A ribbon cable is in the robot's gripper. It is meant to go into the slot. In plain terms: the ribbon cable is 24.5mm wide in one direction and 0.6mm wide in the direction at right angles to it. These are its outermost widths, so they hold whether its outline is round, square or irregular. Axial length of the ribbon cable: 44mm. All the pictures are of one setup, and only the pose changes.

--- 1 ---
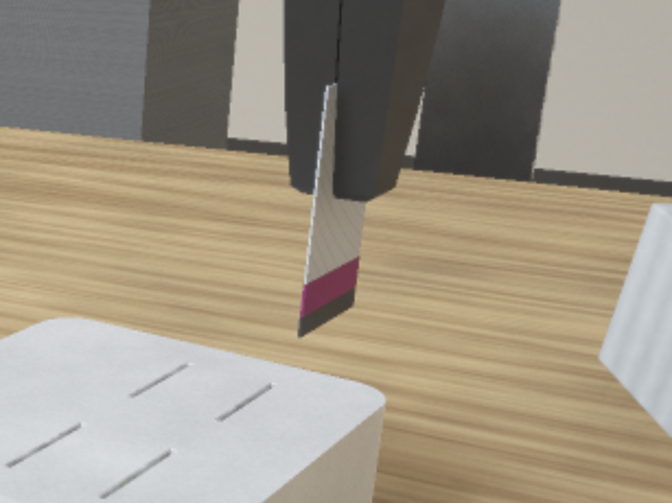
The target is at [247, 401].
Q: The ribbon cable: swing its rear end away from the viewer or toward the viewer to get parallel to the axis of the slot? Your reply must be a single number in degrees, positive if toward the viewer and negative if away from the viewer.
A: 0

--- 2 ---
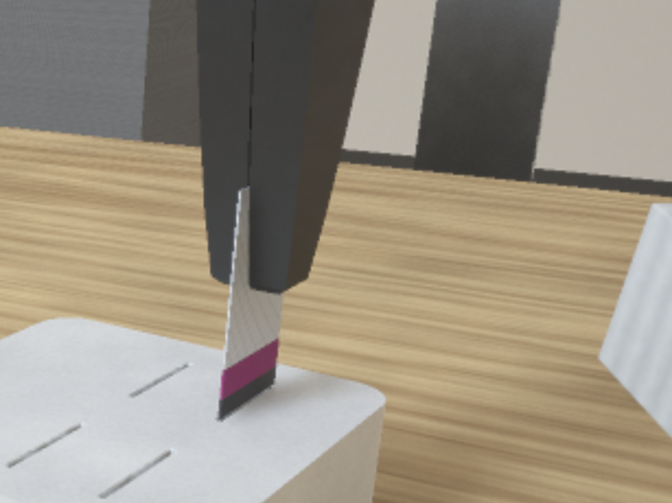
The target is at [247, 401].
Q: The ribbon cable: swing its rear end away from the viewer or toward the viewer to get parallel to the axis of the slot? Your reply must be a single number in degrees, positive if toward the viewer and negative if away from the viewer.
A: 0

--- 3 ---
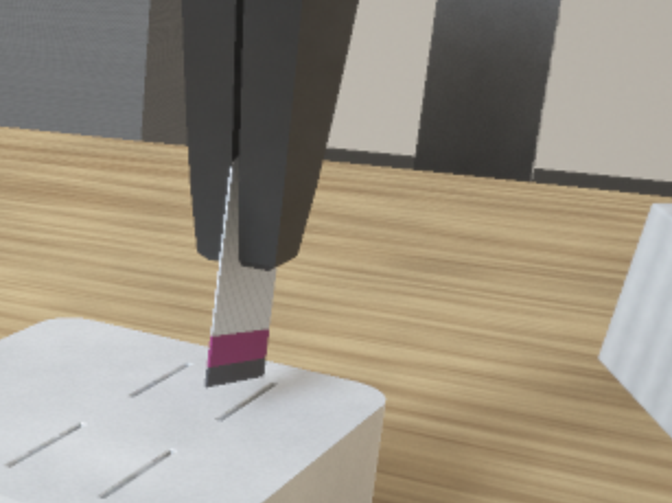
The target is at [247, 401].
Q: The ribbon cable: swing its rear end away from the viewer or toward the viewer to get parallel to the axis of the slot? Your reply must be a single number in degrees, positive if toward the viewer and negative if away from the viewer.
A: 11

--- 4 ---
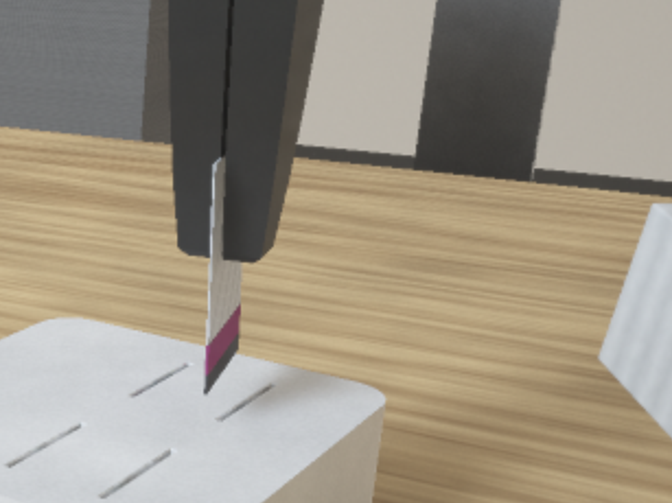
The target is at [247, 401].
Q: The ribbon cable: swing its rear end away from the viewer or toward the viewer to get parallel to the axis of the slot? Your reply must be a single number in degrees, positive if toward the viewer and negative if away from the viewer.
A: -3

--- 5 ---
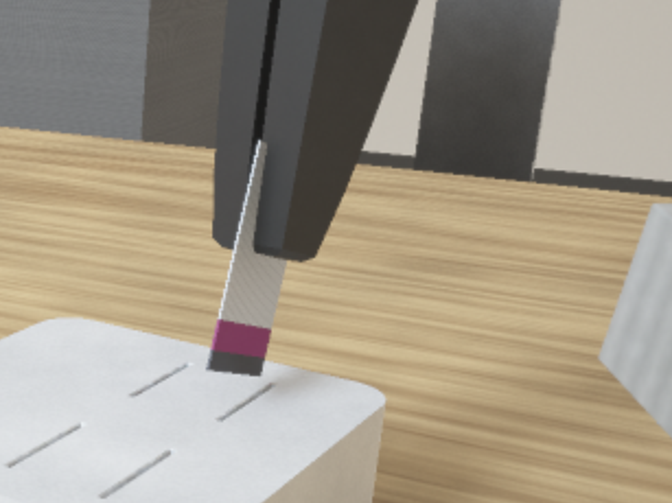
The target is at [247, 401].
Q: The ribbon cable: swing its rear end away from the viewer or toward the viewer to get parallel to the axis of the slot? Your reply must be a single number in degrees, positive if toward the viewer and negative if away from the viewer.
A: 17

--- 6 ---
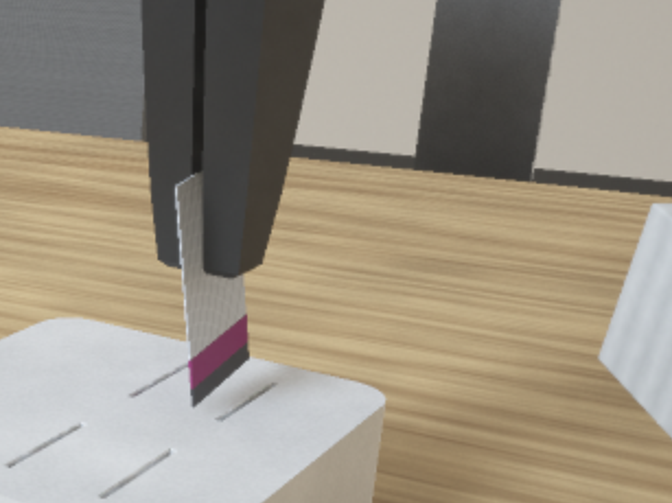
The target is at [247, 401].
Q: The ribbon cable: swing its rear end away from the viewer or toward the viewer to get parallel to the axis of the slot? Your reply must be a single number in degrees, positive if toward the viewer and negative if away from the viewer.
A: -4

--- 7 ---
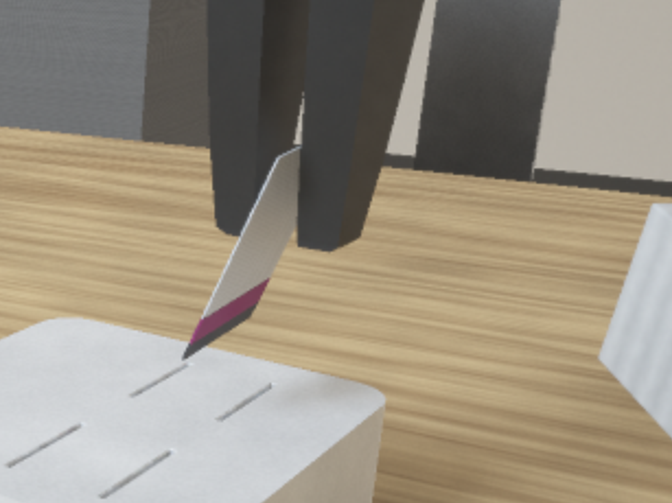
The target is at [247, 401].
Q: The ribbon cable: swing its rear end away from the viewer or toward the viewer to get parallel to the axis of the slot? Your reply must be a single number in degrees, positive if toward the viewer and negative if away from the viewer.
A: -16

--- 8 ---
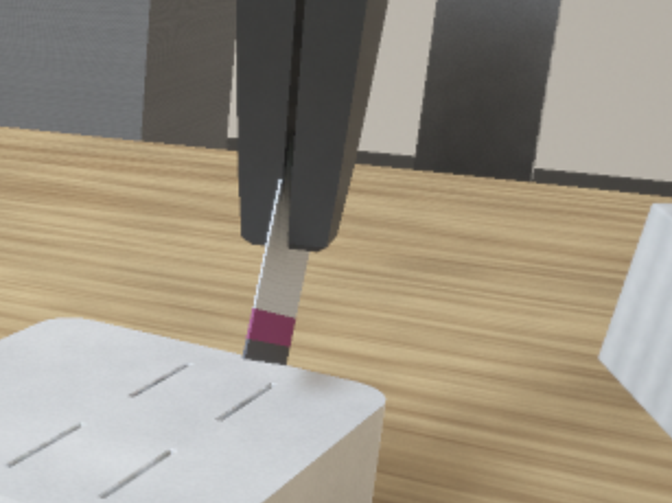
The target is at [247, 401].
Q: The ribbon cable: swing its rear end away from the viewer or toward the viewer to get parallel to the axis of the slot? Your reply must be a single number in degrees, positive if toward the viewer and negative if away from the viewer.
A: 19
